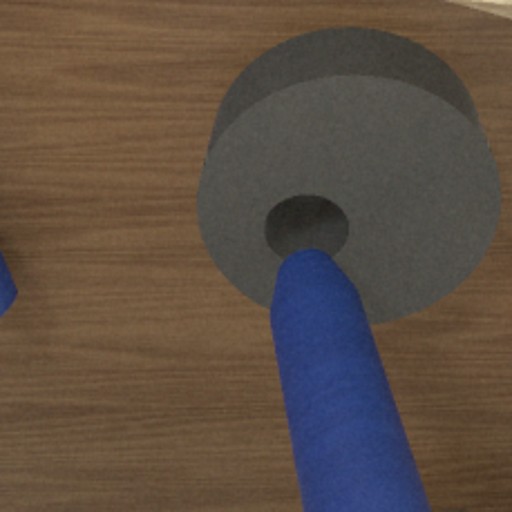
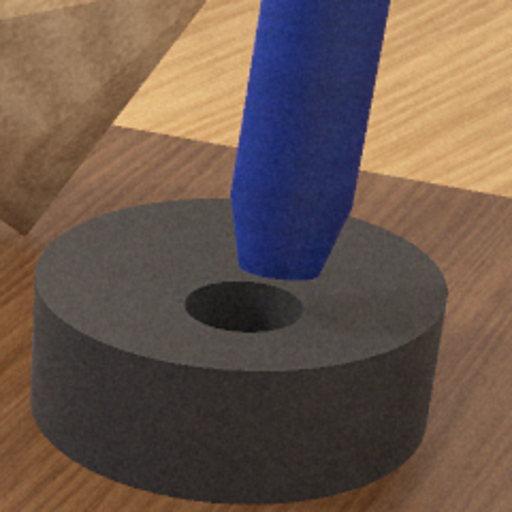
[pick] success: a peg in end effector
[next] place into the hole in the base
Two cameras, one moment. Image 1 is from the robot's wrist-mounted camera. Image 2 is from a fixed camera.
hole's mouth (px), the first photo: [306, 229]
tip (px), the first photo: [306, 272]
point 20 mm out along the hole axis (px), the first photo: [304, 299]
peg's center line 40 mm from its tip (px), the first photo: [349, 443]
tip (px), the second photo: [279, 269]
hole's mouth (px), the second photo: [243, 306]
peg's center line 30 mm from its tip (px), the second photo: [313, 70]
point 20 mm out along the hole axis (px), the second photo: [256, 185]
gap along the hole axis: 7 mm
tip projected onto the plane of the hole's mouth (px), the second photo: [274, 312]
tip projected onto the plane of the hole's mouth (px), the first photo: [306, 248]

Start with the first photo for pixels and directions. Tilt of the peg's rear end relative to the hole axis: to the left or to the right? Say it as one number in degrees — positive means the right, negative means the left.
11

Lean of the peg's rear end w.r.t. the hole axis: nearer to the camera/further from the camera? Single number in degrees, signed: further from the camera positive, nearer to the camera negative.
-1

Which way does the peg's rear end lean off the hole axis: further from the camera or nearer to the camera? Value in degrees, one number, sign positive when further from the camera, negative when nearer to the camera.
-1

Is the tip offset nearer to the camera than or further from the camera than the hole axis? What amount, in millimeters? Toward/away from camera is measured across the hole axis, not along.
further, 5 mm

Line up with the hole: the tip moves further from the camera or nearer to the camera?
nearer

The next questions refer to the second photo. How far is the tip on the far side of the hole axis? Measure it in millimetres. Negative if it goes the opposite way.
-2

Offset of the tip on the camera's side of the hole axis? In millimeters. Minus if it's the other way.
2
